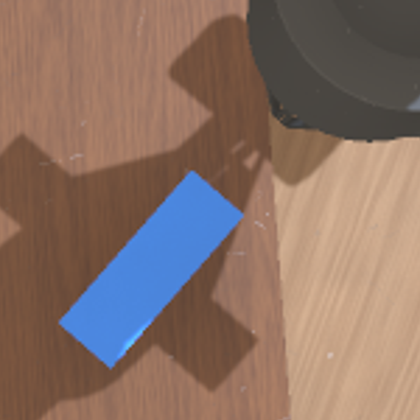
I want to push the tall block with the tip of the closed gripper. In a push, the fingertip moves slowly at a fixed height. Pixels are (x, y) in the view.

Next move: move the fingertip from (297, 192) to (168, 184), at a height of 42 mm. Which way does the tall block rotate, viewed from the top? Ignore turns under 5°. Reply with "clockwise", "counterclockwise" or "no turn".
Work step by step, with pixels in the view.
In the view, it goes mostly left.
The center of mass is at (146, 273).
The push's line passes above the center of mass.
Pushing left, above the center of mass, turns it counterclockwise.
Answer: counterclockwise
